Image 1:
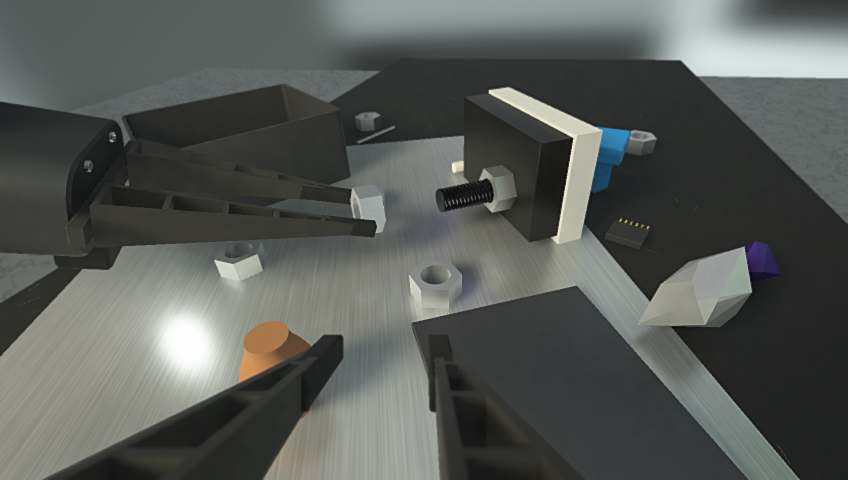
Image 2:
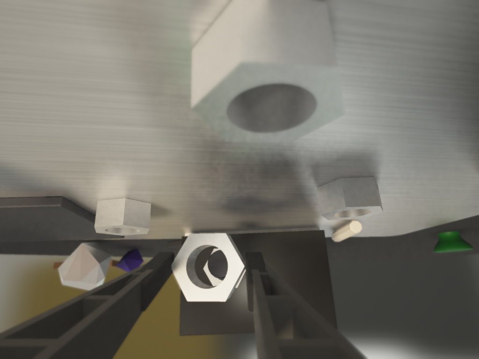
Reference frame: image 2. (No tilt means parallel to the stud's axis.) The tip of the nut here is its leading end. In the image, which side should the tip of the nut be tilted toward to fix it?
Left
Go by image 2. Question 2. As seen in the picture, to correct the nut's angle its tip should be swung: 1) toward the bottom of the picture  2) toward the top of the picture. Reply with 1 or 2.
1
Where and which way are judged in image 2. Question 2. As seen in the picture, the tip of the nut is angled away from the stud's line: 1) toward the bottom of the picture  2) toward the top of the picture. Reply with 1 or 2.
2
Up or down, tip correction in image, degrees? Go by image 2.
Down 5°
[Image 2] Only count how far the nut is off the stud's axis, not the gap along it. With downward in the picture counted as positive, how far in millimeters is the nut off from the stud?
+3.9 mm
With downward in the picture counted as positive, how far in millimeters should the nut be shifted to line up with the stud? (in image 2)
-3.9 mm
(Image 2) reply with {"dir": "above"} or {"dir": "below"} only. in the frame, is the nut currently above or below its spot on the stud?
{"dir": "below"}
